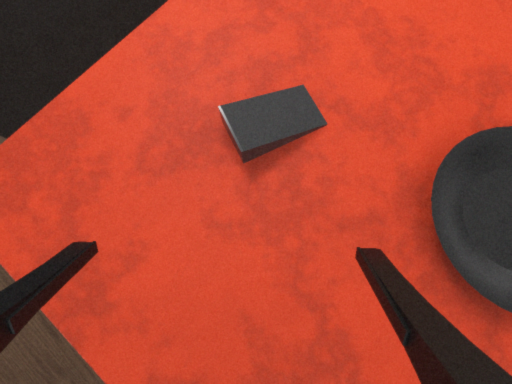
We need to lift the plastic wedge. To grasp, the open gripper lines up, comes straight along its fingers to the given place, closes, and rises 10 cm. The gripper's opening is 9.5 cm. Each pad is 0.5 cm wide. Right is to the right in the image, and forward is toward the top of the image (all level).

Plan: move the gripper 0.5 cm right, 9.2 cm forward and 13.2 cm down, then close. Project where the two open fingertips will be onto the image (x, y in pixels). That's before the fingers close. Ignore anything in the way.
(199, 153) and (303, 154)

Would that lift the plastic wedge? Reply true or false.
false
